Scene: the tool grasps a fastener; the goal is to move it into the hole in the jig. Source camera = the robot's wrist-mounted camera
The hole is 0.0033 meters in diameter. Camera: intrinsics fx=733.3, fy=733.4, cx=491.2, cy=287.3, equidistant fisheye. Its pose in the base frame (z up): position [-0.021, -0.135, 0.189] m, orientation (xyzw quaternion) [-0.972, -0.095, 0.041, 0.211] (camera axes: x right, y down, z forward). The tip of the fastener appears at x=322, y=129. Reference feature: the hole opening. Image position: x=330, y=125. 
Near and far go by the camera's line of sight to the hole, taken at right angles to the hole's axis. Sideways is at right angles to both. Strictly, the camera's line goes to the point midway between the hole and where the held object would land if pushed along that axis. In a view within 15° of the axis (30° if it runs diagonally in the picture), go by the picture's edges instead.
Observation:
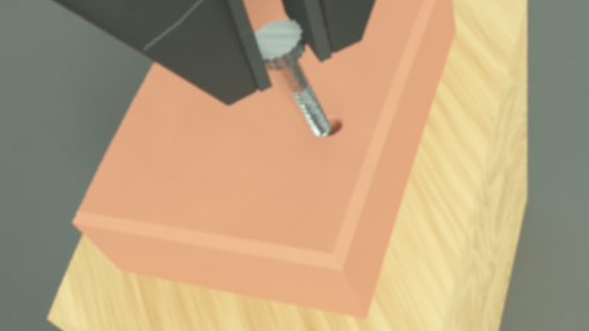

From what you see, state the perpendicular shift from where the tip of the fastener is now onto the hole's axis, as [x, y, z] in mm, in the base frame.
[1.0, 1.0, 0.0]

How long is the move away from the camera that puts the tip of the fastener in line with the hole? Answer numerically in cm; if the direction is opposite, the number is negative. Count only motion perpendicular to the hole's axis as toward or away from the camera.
0.0

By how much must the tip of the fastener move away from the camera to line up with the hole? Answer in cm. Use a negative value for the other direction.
0.0

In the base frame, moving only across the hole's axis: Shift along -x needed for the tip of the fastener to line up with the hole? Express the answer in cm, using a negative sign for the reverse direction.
-0.1

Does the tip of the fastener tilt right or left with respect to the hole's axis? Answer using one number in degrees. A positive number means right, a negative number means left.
+4

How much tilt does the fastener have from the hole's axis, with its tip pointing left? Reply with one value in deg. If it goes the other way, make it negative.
-4

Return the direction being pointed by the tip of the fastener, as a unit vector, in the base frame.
[0.05, 0.05, -1.00]

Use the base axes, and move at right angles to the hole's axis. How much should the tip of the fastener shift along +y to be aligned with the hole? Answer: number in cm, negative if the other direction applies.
+0.1

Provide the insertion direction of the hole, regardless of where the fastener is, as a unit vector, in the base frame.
[0.00, 0.00, -1.00]

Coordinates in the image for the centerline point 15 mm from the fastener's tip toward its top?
x=291, y=68

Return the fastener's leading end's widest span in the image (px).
19

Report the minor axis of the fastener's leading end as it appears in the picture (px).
15

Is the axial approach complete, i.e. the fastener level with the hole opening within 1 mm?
Yes

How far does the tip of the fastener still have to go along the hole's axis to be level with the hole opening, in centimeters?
0.0 cm

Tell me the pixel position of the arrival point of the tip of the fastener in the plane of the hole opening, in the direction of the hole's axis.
x=322, y=130

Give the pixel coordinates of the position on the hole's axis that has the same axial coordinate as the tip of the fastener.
x=330, y=124
